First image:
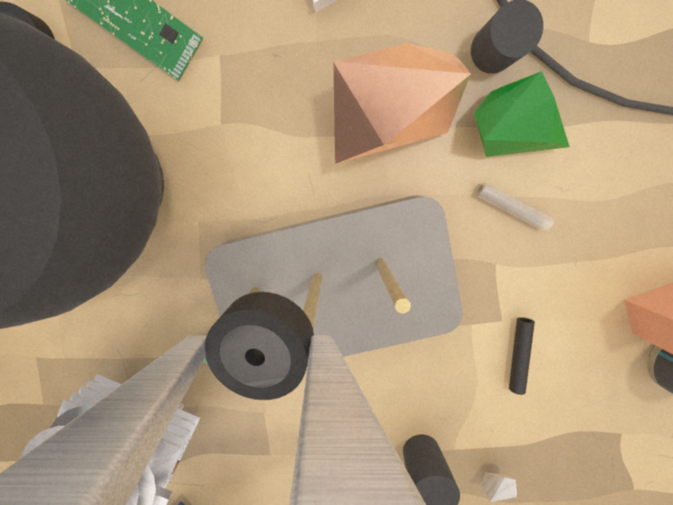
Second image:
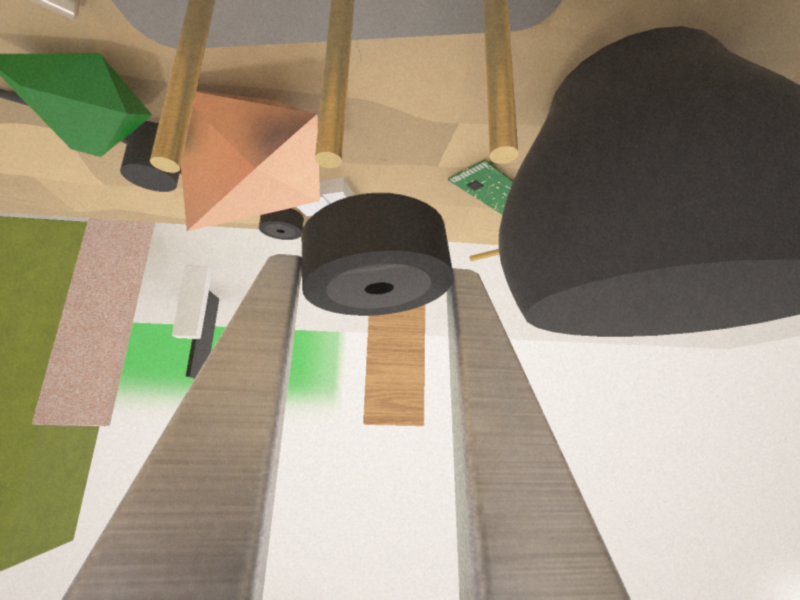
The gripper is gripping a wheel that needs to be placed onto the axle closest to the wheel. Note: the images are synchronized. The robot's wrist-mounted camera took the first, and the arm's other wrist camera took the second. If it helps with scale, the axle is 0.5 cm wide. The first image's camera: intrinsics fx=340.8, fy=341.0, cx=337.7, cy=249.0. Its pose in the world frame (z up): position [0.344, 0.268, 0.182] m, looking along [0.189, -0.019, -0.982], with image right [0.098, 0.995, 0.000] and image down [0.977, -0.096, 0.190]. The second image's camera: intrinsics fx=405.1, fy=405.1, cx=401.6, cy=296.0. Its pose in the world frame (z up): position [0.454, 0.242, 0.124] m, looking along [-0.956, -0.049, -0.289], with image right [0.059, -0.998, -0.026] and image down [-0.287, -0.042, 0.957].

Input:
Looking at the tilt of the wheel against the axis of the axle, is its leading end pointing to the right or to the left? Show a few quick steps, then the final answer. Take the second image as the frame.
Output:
Leading end at [374, 234]
10 mm back along its center line: [378, 281]
If it were straight, that would be at [371, 284]
The difference has a component of 6.3 px to the right
At about 5.49 px/mm, that's 6.3 / 5.49 = 1.1 mm
Its tail end leans asin(1.1 / 10) = 6° that way, so its leading end points to the left
Answer: left

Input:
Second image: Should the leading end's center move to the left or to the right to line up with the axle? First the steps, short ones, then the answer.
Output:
Leading end at [374, 234], axle at [328, 160]
Gap along the axis ≈ 12.4 mm
Pushed straight on, it lands at [377, 177]
Its miss has a component of 49.7 px to the right
Scale that way ≈ 5.23 px/mm
Offset = 49.7 / 5.23 = 9.5 mm
Answer: left

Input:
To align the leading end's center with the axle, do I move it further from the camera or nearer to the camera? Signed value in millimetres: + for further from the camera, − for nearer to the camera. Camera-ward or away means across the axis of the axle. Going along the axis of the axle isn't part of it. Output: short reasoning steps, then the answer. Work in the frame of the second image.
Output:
The second image: leading end at [374, 234], axle at [328, 160]
The first image: leading end at [268, 333], axle at [305, 328]
Let g be the gap along the axis, d the offset away from the second image's camera, and s the offset to the right in the second image
s ≈ 9.5 mm
In the second image it looks 12.1 mm out along the axis: 0.82 g + 0.56 d - 0.04 s = 12.1
In the first image it looks 3.5 mm out along the axis: 0.41 g - 0.89 d + 0.2 s = 3.5
Solving: g = 12.5 mm, d = 4.0 mm
Answer: -4.0

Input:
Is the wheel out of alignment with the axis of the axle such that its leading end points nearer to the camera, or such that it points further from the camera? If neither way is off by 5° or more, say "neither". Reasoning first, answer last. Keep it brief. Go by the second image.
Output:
Leading end at [374, 234]
10 mm back along its center line: [378, 281]
If it were straight, that would be at [371, 284]
The difference has a component of 2.3 px nearer to the camera
At about 1.79 px/mm, that's 2.3 / 1.79 = 1.3 mm
Its tail end leans asin(1.3 / 10) = 7° that way, so its leading end points further from the camera
Answer: further

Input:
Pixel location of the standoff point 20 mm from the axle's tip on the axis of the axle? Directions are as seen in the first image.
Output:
[298, 359]

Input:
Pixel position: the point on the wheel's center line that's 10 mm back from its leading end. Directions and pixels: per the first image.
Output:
[256, 354]

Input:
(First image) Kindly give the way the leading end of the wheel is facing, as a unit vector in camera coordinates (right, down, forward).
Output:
[0.12, -0.31, 0.94]

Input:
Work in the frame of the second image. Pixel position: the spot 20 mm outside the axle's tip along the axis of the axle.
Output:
[319, 259]

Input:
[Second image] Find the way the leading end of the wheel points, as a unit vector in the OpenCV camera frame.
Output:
[-0.11, -0.91, 0.39]

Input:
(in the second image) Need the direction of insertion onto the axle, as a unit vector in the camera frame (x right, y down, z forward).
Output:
[0.03, -0.96, 0.29]

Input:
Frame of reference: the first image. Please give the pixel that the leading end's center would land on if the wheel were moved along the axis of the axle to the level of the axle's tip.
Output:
[276, 316]

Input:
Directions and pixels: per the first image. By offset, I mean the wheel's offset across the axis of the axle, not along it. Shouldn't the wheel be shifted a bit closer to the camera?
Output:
No

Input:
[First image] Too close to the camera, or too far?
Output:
Too close.
